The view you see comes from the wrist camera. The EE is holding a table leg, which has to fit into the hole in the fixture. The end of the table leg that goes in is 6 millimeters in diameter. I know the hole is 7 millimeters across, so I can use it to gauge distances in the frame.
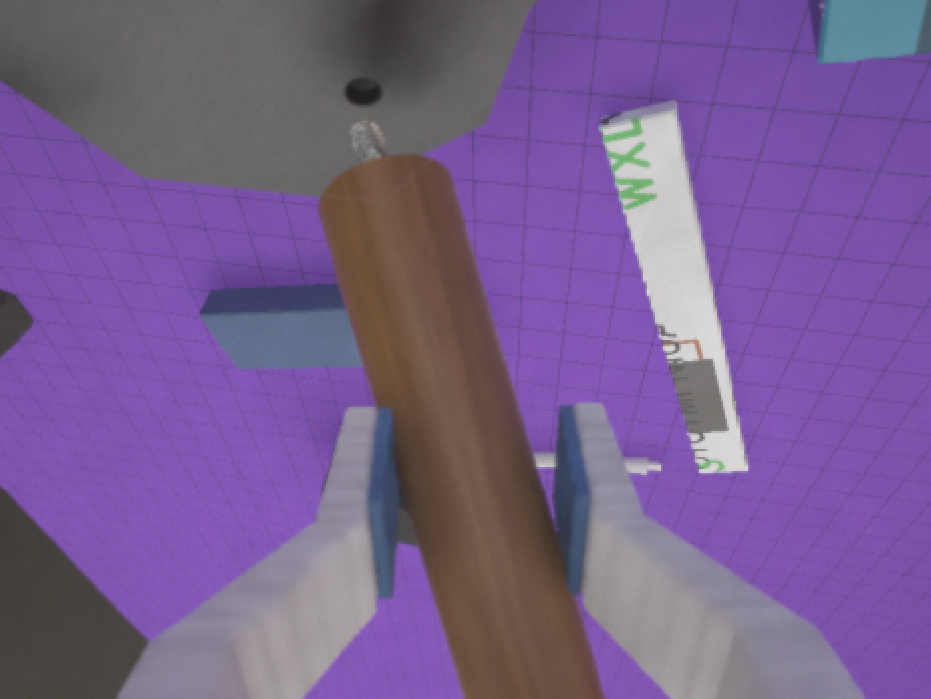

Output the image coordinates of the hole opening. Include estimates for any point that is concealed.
[363, 93]

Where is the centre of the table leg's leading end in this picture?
[365, 129]

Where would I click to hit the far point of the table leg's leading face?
[365, 138]

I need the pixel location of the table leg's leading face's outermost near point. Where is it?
[365, 119]

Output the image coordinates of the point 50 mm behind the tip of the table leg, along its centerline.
[432, 356]

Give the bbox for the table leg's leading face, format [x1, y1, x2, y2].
[350, 119, 379, 138]

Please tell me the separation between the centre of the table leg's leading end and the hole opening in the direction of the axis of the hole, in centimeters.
0.8 cm

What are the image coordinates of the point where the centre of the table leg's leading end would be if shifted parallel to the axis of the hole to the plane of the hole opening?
[364, 99]

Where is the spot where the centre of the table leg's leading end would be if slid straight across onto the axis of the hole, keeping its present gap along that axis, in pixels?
[364, 123]

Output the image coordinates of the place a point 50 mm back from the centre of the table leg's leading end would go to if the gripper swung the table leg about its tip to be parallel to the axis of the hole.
[371, 349]

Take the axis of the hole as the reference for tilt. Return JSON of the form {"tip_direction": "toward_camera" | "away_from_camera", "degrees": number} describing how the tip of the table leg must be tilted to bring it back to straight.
{"tip_direction": "away_from_camera", "degrees": 7}

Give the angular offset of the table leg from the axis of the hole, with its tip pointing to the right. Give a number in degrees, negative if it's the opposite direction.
-13

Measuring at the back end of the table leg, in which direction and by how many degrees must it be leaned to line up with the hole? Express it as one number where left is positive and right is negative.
+13°

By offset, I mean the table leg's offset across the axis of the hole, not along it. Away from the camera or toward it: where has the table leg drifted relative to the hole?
Away from it
